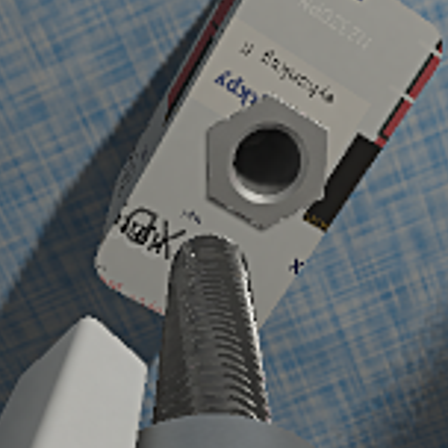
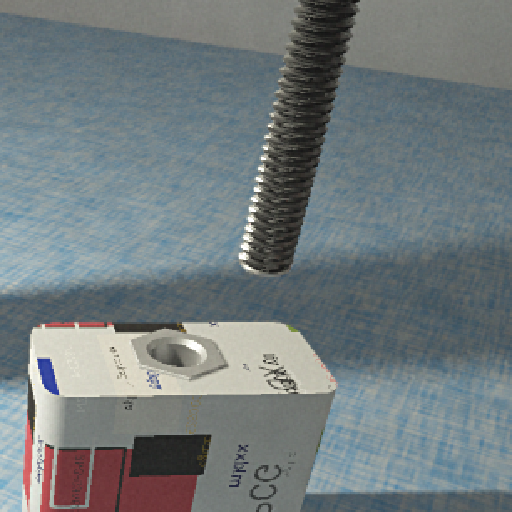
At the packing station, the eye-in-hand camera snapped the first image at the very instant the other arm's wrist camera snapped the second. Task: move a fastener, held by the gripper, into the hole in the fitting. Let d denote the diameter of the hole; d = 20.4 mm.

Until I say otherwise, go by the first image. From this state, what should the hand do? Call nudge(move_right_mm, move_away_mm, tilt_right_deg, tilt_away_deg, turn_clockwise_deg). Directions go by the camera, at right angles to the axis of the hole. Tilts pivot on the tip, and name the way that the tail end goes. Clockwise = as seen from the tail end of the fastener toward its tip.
nudge(23.6, -11.9, 2, 2, 0)
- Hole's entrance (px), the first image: [268, 163]
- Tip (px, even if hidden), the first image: [209, 268]
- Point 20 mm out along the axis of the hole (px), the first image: [276, 179]
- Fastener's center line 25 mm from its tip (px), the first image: [209, 304]
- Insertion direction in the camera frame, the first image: [-0.05, -0.39, 0.92]
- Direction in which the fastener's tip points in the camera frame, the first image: [-0.01, -0.37, 0.93]
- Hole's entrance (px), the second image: [176, 351]
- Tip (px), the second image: [264, 265]
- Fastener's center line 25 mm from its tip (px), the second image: [279, 201]
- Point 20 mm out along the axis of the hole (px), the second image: [184, 306]
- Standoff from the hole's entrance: 4.04 cm
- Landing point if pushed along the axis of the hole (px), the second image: [243, 359]
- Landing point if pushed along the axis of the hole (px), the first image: [203, 223]
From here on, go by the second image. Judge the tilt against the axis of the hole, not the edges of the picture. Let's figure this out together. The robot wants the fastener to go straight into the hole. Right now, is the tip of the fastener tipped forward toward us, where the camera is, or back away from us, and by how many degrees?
Back away from us, 2 degrees.
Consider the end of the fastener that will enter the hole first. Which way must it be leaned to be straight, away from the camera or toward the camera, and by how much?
Toward the camera, 2°
